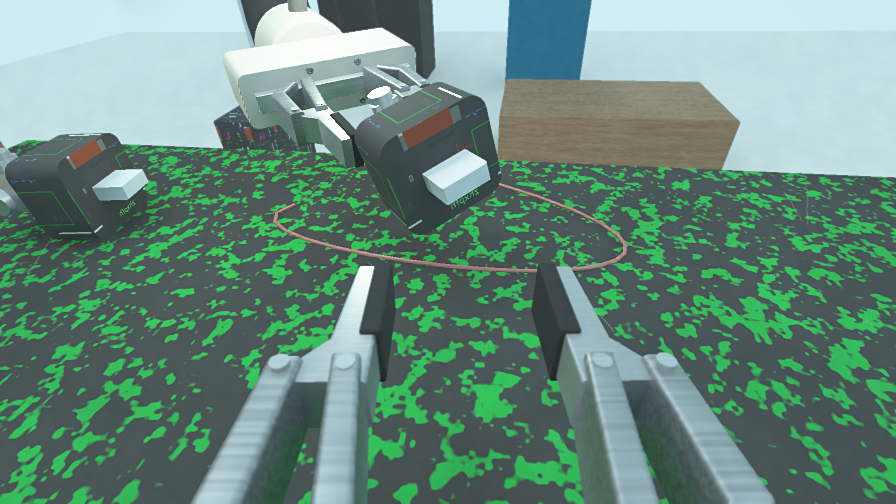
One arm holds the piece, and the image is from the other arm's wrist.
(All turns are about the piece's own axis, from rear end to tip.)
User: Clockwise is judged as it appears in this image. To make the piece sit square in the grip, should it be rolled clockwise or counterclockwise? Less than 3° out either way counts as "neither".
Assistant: clockwise
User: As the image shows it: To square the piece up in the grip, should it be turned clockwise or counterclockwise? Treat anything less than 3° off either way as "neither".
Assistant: clockwise
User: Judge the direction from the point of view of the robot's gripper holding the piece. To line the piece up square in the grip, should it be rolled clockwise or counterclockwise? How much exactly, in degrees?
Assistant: counterclockwise, 14°
